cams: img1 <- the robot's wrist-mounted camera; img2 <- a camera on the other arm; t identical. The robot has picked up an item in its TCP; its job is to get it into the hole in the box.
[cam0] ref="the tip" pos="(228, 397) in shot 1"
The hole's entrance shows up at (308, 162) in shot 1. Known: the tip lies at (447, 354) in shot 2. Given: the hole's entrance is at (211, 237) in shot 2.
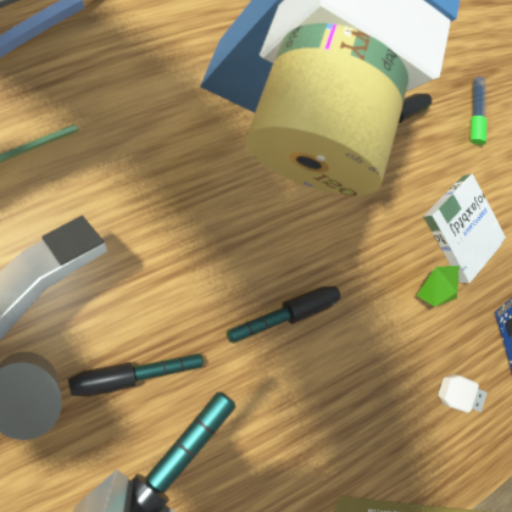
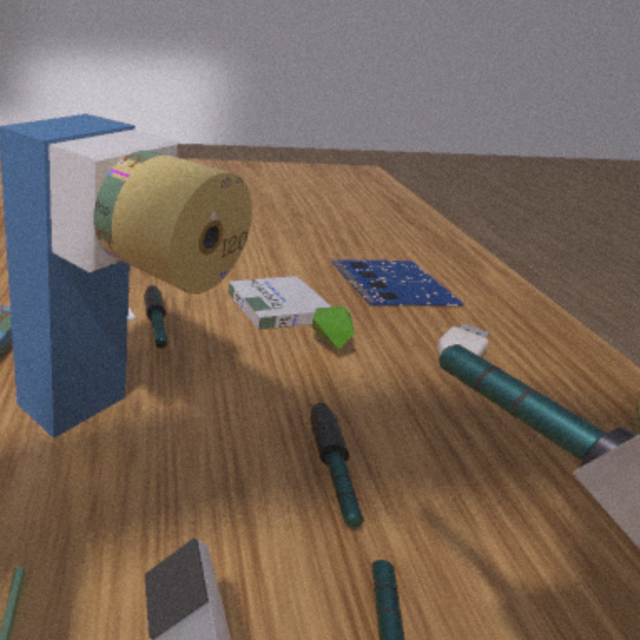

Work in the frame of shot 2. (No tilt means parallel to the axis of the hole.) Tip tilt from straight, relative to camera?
18.0° away from the camera.
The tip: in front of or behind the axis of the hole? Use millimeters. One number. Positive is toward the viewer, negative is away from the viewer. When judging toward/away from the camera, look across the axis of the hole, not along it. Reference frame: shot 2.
-7.0
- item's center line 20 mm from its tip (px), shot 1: (178, 457)
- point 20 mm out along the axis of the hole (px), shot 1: (284, 235)
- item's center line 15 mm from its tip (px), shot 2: (515, 397)
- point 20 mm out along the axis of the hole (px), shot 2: (272, 261)
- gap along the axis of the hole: 62.0 mm
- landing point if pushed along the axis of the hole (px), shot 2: (217, 258)
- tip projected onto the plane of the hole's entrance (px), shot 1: (307, 174)
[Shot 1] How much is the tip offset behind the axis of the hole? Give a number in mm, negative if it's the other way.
8.5
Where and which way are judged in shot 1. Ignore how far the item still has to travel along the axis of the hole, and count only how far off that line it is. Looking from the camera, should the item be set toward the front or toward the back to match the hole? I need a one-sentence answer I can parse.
It should be set toward the front.
